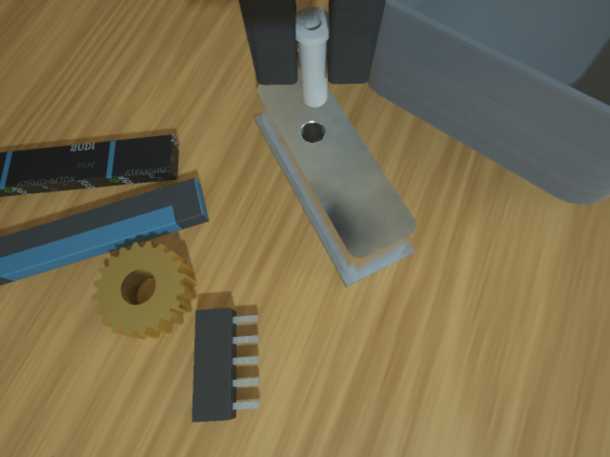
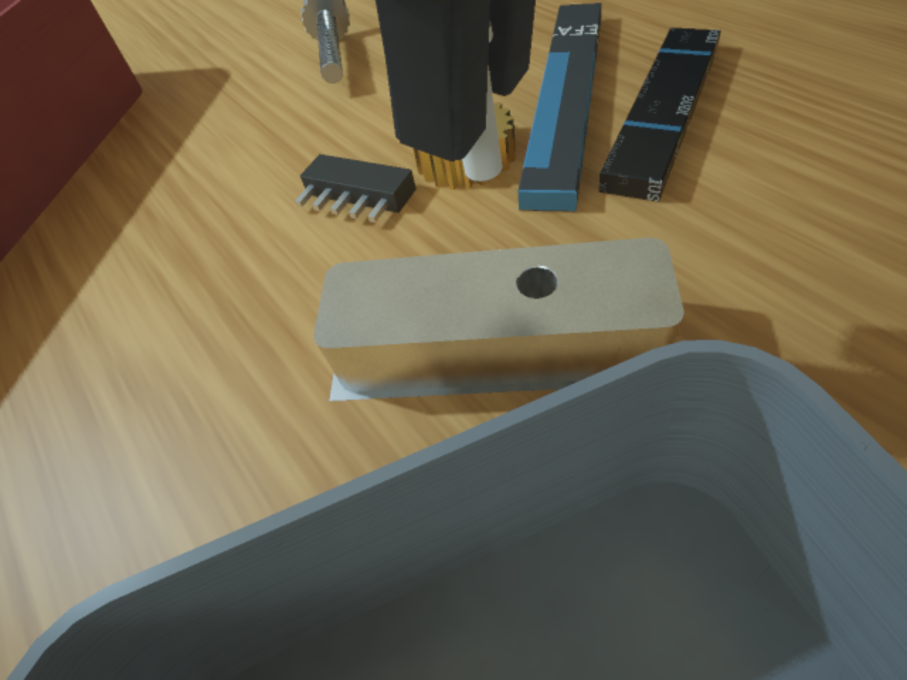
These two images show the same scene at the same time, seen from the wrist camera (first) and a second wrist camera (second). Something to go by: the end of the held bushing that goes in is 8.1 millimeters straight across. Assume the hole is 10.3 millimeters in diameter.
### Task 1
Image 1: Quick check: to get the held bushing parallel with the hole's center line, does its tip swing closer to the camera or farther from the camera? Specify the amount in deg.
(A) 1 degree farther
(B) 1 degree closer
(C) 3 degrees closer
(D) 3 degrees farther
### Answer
C

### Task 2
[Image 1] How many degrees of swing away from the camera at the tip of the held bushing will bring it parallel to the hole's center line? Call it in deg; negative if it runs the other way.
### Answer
-3

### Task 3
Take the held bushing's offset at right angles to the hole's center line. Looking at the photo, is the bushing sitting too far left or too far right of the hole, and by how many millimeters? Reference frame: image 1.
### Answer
Too far right, 0.8 mm

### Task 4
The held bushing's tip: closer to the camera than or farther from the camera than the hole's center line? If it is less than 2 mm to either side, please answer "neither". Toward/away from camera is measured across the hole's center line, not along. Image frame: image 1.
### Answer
Closer

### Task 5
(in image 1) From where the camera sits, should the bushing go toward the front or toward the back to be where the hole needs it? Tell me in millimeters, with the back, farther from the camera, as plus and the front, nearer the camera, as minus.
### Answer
+10.9 mm

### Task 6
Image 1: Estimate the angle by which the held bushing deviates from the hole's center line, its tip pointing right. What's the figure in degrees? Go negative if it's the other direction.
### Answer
2

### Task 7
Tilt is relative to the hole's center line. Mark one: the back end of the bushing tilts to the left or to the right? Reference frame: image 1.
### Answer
left
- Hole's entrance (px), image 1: (312, 132)
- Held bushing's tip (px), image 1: (314, 96)
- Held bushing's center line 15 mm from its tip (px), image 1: (313, 64)
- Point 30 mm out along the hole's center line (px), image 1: (312, 80)
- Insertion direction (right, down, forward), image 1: [0.02, 0.38, 0.93]
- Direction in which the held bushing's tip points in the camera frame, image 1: [0.05, 0.33, 0.94]
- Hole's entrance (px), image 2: (537, 282)
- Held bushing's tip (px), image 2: (483, 168)
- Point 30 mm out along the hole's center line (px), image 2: (532, 193)
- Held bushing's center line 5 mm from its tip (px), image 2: (480, 149)
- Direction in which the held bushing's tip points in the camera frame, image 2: [0.18, 0.59, 0.79]
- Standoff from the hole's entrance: 34.4 mm
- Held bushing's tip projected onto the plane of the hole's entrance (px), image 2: (497, 272)
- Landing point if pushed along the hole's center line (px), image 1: (314, 154)
